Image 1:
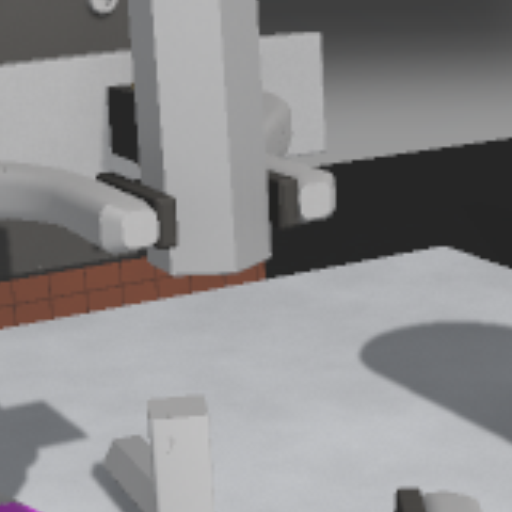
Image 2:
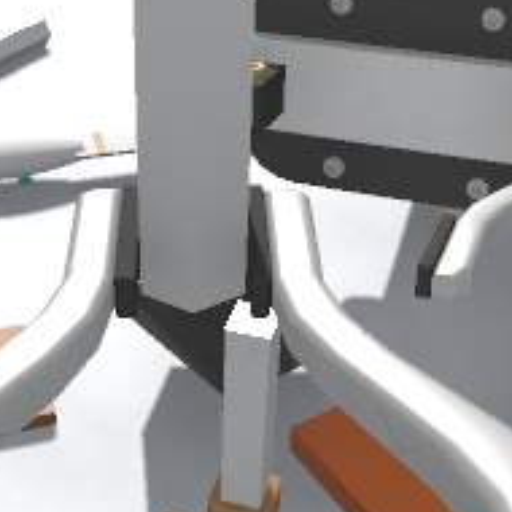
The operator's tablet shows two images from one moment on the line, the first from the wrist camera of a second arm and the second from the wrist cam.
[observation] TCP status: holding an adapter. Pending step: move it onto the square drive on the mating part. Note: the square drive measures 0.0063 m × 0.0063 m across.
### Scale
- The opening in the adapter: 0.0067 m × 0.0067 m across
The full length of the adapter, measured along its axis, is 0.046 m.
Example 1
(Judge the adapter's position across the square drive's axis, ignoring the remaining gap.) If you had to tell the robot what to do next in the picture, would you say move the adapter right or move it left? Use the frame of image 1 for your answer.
I'd say move it left.
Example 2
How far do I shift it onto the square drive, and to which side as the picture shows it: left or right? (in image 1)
4.6 mm to the left
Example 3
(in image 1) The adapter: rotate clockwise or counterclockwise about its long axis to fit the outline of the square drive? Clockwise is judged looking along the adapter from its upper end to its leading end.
Clockwise
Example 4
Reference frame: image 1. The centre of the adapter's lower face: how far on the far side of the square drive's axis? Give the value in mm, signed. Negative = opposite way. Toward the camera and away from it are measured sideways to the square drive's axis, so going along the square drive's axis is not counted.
+10.1
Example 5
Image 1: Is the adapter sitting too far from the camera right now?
Yes
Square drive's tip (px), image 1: x=177, y=407
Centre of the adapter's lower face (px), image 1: x=209, y=261
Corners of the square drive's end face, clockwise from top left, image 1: x=146, y=399, x=203, y=394, x=209, y=414, x=149, y=420
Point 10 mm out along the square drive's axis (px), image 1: x=170, y=318
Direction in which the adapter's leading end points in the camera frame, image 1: [0.07, 0.97, 0.25]
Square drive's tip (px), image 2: x=254, y=319
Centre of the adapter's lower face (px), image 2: x=193, y=277
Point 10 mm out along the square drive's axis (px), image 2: x=256, y=260
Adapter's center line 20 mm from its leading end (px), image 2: x=193, y=135
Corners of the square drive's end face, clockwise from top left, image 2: x=238, y=300, x=283, y=309, x=270, y=338, x=224, y=328
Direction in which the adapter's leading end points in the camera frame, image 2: [0.00, 0.92, 0.39]
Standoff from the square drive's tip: 13.3 mm
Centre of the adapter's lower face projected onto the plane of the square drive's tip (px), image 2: x=192, y=357
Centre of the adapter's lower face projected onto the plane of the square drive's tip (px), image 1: x=216, y=373
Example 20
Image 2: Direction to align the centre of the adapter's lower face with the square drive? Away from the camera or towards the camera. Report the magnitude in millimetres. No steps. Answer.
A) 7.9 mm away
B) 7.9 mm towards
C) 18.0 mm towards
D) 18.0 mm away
A
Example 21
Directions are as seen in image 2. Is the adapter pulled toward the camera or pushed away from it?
pulled
